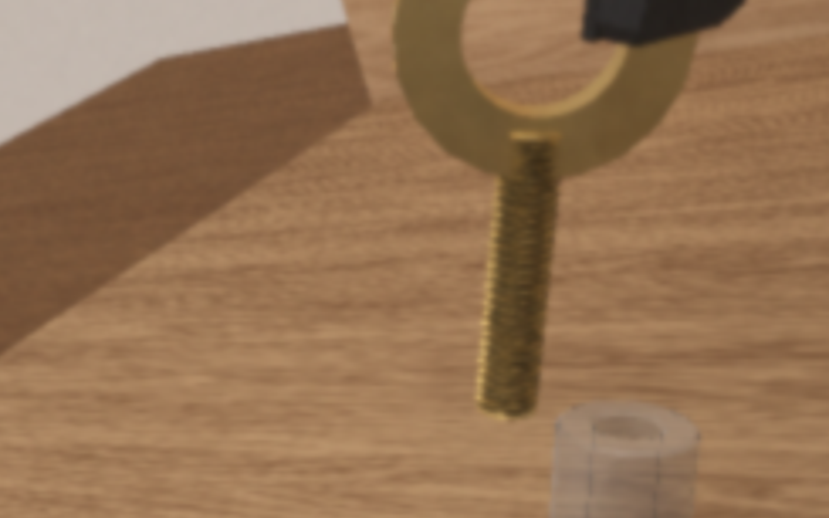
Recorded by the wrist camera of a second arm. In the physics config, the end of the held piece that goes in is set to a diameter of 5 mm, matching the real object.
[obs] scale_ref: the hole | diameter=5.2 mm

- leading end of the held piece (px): (506,407)
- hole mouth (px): (627,424)
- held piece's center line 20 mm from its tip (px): (529,163)
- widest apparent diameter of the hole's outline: 69 px
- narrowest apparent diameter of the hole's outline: 25 px
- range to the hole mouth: 12.2 cm
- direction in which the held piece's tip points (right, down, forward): [-0.03, 0.91, 0.42]

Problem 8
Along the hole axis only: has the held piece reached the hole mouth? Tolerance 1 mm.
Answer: yes
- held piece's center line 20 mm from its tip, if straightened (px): (518,157)
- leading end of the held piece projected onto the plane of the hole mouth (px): (505,411)

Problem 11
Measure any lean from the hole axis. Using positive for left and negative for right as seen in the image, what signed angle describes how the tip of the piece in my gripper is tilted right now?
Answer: 3°

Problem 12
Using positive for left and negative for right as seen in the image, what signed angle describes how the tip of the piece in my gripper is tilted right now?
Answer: 3°

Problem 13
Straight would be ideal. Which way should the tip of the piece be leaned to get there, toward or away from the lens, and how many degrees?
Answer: Toward the lens, 4°

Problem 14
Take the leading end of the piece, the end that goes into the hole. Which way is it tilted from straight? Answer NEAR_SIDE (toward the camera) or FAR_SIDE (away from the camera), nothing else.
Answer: FAR_SIDE

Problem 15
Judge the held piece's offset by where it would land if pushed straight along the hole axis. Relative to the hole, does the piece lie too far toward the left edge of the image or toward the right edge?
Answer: It lies too far toward the left edge.

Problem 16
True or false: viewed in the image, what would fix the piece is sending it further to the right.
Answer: True
